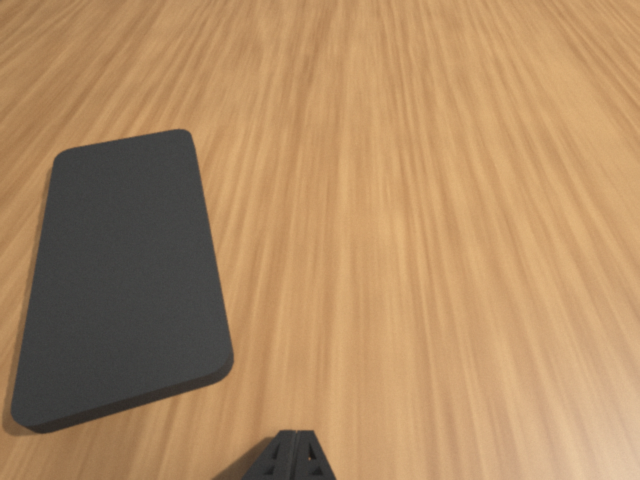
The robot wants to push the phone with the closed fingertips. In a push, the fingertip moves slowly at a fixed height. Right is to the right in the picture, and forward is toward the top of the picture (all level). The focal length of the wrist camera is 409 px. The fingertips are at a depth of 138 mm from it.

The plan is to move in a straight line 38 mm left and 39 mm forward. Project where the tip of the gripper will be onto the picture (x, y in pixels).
[205, 332]

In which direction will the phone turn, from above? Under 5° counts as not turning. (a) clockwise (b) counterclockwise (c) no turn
c
